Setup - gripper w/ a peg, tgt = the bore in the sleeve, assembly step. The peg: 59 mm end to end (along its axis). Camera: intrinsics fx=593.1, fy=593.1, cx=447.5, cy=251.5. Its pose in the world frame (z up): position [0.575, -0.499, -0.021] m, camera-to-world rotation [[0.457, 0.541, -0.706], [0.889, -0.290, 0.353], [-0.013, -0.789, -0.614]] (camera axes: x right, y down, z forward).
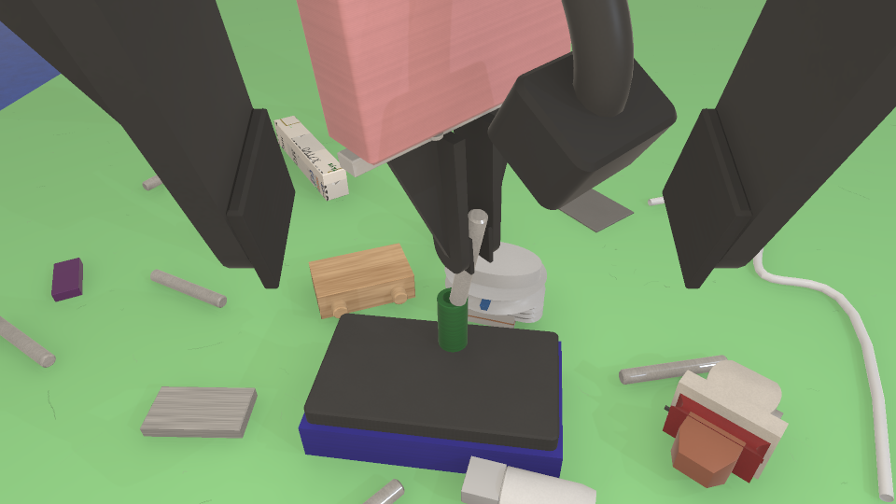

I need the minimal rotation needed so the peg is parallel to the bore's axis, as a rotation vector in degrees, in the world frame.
[1, -15, 0]
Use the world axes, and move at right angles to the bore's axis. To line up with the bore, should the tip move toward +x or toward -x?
-x
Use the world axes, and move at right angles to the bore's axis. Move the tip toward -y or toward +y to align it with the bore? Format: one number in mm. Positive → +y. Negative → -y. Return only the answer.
-0.8
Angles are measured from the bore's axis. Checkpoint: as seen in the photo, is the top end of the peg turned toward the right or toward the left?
right
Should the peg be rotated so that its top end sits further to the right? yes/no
no
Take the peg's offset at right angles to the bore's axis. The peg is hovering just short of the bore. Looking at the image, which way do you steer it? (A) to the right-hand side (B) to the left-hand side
B
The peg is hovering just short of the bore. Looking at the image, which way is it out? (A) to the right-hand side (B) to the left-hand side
A
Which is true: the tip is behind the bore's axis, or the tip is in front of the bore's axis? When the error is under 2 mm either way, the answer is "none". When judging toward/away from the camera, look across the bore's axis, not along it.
in front
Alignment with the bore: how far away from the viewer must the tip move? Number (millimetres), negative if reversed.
3.0
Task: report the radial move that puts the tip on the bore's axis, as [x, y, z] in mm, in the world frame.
[-3.8, -0.8, 0.0]
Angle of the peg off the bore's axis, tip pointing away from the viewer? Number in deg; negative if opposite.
13
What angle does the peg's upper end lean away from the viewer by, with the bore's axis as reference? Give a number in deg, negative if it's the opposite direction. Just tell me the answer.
-13
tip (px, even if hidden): [457, 300]
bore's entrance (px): [452, 297]
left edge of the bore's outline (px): [442, 297]
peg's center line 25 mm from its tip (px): [465, 267]
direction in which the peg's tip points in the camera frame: [-0.12, 0.63, 0.77]
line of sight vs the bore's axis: 48°
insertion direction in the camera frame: [0.01, 0.79, 0.61]
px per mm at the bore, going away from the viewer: 1.4
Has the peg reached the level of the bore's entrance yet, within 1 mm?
yes
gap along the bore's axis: 0.9 mm
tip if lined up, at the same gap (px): [452, 295]
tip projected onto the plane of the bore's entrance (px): [457, 301]
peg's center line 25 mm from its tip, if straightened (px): [457, 258]
